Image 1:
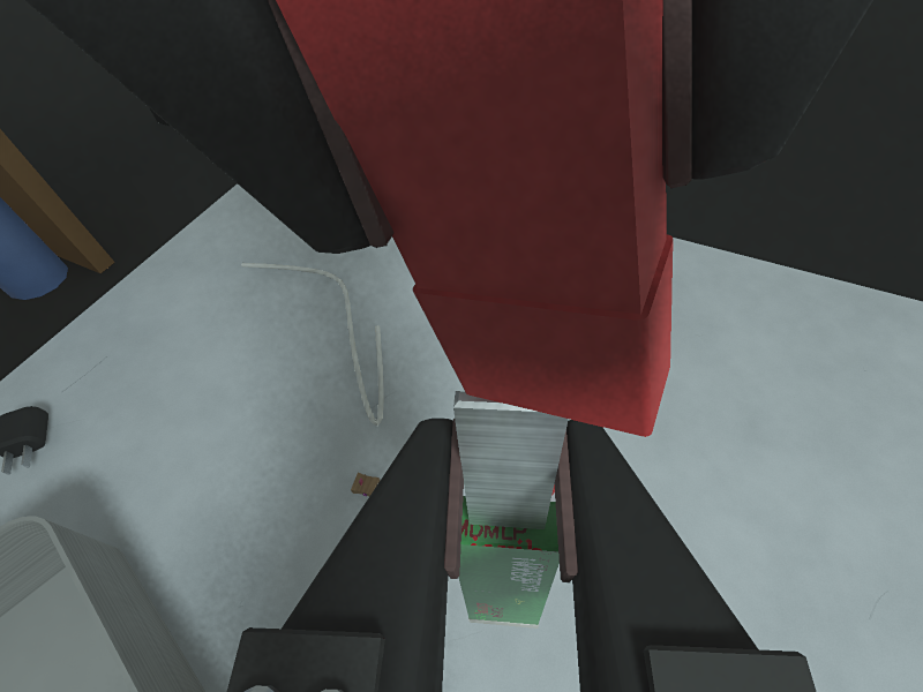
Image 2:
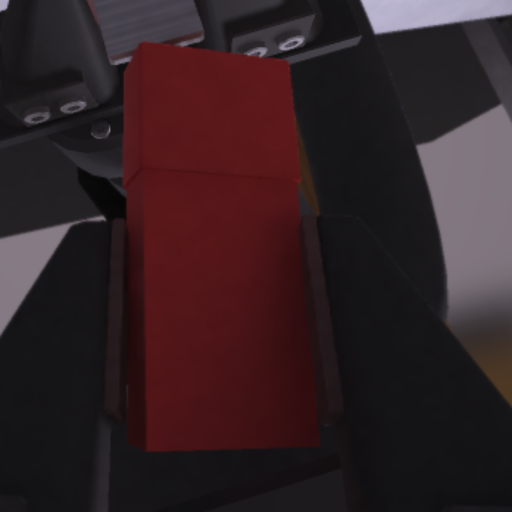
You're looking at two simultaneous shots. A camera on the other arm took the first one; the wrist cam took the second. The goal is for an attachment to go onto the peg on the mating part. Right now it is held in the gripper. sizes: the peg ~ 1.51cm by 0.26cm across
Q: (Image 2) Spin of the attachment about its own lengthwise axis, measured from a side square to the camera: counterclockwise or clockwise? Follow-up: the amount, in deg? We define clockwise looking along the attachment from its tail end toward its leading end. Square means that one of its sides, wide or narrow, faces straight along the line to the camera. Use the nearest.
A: 22° clockwise
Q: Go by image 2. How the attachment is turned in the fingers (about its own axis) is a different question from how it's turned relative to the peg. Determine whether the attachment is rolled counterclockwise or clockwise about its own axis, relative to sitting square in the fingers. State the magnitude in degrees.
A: 21° clockwise
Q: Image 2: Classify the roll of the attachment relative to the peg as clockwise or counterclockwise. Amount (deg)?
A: 21° clockwise
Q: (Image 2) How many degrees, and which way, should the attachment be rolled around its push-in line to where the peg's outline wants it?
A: 21° counterclockwise.
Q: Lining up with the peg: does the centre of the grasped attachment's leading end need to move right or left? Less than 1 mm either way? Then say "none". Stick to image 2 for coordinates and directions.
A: left
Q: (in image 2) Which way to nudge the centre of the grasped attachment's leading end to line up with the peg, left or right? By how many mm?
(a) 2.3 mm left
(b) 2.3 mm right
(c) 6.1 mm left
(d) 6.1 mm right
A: c
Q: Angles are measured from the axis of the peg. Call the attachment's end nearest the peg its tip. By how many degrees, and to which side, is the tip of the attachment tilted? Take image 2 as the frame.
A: 14° to the right
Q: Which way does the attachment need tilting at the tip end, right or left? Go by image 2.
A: Left
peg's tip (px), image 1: (511, 399)
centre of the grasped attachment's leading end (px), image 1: (562, 379)
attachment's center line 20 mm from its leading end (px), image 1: (530, 252)
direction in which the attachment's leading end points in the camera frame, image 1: [0.29, 0.63, 0.72]
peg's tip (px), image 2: (157, 51)
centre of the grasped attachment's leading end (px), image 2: (204, 66)
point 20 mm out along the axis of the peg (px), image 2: (193, 171)
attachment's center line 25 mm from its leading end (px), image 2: (212, 231)
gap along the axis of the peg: 4.7 mm
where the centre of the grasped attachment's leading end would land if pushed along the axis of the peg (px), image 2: (196, 40)
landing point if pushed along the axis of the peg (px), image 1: (558, 400)
